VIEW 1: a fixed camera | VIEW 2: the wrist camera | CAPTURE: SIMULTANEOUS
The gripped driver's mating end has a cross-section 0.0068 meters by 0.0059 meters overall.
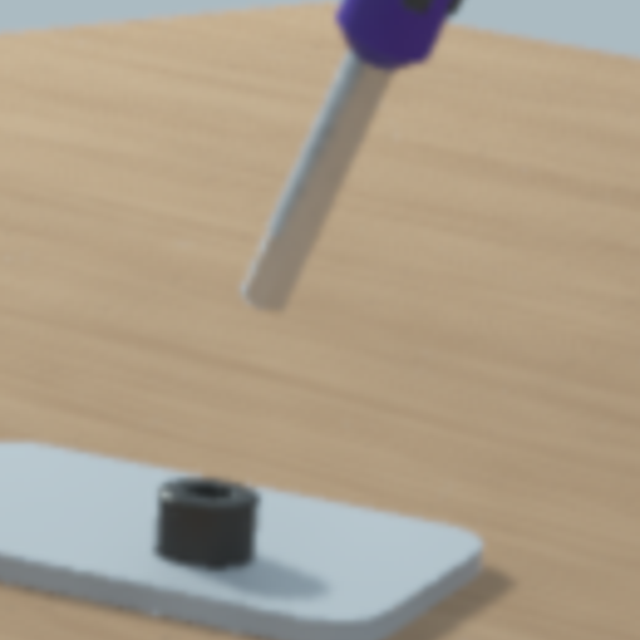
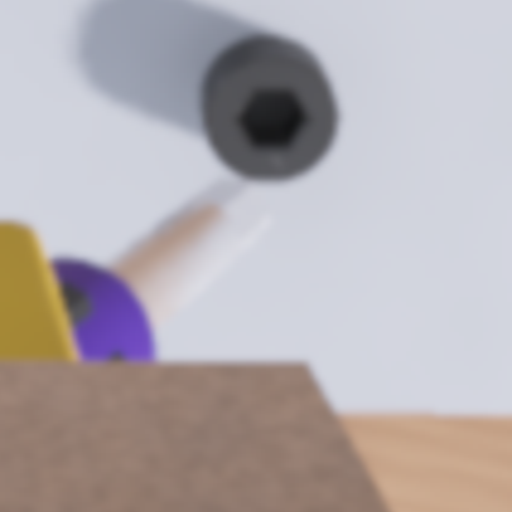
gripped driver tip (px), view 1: [261, 301]
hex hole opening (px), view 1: [209, 490]
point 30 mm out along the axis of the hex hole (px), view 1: [227, 273]
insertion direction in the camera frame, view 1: [-0.09, 0.95, 0.29]
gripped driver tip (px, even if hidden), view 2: [236, 209]
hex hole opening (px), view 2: [271, 121]
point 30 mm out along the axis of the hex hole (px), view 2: [296, 217]
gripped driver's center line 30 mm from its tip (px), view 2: [121, 302]
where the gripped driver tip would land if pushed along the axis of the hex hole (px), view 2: [221, 123]
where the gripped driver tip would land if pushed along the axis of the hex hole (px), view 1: [244, 497]

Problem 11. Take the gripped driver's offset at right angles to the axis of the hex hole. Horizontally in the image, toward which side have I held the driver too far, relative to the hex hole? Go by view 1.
The right.

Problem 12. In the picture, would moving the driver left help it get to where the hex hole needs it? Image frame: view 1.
Yes

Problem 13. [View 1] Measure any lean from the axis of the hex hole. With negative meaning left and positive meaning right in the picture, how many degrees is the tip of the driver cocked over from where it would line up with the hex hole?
-18°

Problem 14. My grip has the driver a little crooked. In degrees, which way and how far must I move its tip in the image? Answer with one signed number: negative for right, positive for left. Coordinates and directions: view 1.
-18°

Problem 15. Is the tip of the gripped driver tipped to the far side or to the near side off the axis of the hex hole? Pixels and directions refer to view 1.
far side

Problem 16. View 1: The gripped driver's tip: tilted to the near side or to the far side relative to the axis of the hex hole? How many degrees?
far side, 12 deg

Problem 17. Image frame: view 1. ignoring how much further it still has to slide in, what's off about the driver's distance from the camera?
it's too close
